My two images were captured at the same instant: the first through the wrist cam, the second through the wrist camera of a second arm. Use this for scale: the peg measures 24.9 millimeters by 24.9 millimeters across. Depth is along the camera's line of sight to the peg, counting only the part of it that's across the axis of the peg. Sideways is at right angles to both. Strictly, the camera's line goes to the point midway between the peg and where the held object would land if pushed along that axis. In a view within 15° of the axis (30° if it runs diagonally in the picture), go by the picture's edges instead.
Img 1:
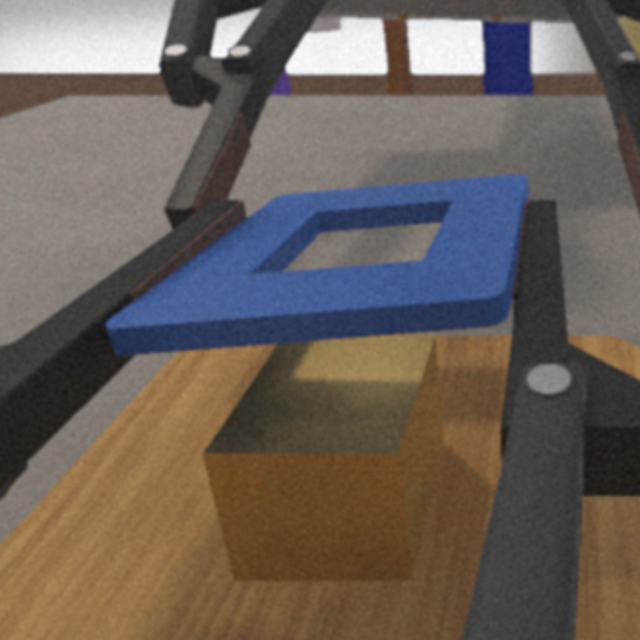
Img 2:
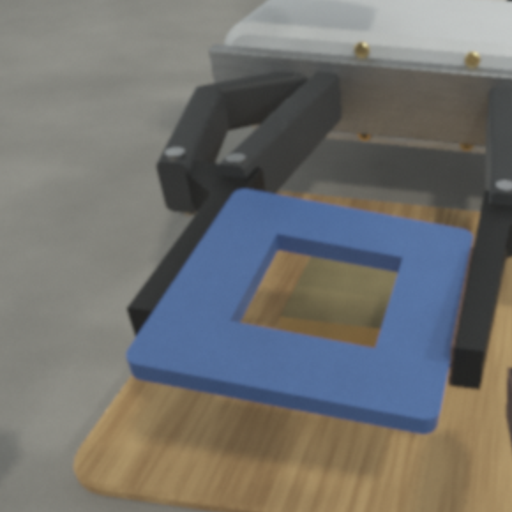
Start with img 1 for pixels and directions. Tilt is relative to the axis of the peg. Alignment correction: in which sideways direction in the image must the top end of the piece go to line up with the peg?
Right
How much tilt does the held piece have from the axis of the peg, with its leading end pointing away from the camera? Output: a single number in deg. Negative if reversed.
-6
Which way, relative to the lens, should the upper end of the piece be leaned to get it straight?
Toward the lens
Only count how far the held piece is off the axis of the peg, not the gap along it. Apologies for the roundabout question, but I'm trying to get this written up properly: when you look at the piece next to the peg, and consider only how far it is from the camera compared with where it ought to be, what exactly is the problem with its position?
It's too far from the camera
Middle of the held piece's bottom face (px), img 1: (367, 256)
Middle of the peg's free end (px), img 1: (333, 386)
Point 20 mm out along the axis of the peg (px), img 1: (315, 266)
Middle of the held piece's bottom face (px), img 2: (322, 303)
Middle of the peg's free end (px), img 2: (350, 288)
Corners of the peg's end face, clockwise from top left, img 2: (312, 252), (414, 264), (394, 330), (279, 316)
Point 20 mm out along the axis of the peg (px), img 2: (346, 211)
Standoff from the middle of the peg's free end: 10.7 mm
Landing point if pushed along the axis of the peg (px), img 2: (326, 344)
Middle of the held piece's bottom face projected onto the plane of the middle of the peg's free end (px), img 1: (373, 310)
